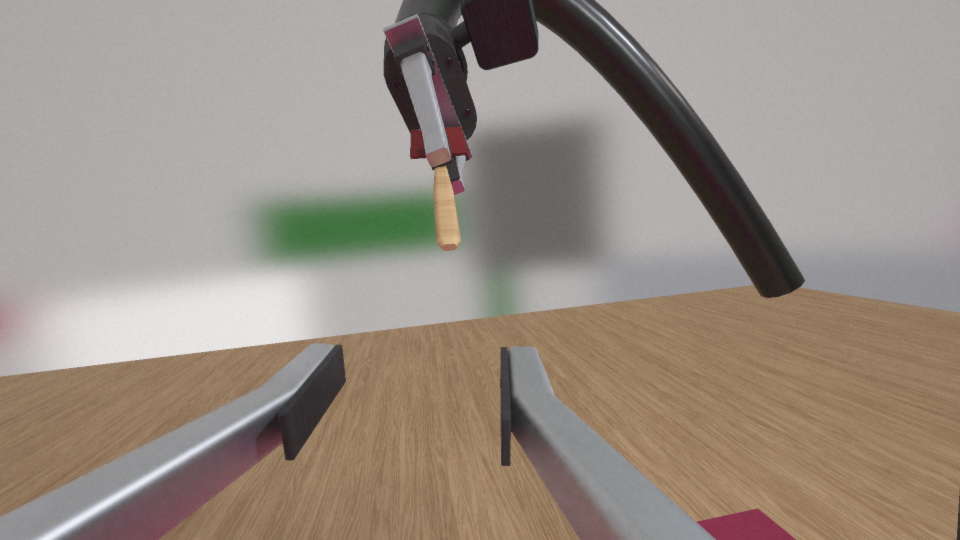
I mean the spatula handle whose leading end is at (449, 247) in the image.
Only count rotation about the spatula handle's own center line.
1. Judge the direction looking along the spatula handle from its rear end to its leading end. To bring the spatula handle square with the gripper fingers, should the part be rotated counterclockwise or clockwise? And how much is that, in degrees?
Clockwise, 18°
